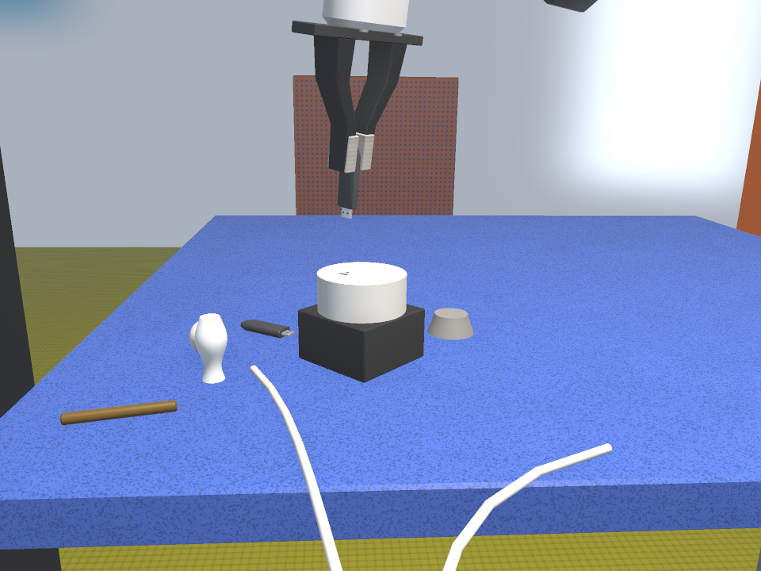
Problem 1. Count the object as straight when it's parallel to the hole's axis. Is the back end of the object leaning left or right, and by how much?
Right, 4°
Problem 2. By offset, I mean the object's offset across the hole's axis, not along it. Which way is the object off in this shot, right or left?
It's off to the right.
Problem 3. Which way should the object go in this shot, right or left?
It should go left.
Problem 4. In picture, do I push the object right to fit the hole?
No
